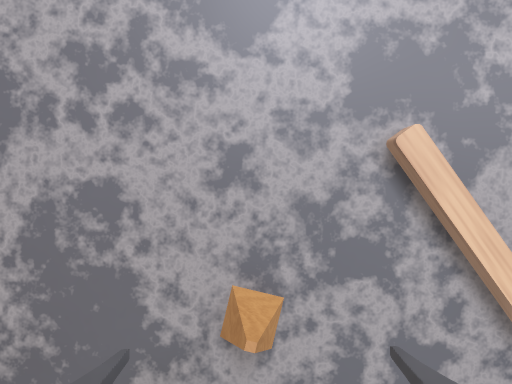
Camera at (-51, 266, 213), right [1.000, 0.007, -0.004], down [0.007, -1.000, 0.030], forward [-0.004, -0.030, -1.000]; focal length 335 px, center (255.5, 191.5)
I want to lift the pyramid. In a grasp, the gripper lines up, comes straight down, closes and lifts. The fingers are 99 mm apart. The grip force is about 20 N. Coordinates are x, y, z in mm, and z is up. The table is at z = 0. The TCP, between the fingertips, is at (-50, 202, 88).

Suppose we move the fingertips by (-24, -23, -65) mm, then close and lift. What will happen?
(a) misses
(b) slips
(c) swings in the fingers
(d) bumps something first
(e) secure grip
e

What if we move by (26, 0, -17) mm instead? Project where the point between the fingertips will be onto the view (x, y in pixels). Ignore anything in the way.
(318, 333)

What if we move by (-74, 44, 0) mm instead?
(65, 236)
